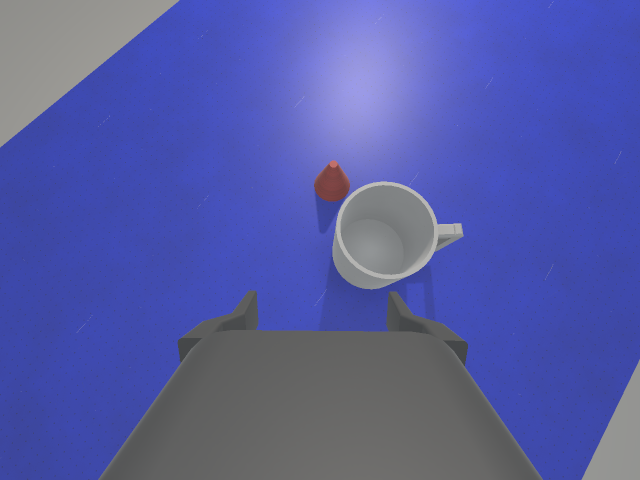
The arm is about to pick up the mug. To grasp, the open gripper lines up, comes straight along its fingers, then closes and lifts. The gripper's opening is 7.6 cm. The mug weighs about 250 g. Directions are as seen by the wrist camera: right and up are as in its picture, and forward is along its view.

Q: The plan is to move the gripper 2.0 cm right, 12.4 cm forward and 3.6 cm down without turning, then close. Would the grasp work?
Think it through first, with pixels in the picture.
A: Open fingertips: [303, 313] and [377, 314]
Their height above the table: 2.5 cm
Way in: clear.
Between the pads: nothing. They close 2.1 cm to the side of it.
Answer: No.

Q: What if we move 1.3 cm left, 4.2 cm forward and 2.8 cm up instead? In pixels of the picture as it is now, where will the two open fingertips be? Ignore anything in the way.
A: [253, 255] and [356, 256]

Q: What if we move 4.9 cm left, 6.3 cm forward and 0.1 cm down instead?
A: [213, 291] and [307, 291]

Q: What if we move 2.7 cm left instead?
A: [212, 307] and [341, 309]

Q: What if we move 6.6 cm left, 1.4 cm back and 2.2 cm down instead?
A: [128, 355] and [269, 356]

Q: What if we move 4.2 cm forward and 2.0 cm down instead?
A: [270, 321] and [373, 322]

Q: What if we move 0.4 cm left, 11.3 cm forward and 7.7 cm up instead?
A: [278, 202] and [355, 202]

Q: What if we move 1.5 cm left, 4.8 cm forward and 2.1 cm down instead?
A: [251, 320] and [352, 321]

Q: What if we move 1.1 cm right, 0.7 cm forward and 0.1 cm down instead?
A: [278, 307] and [402, 308]
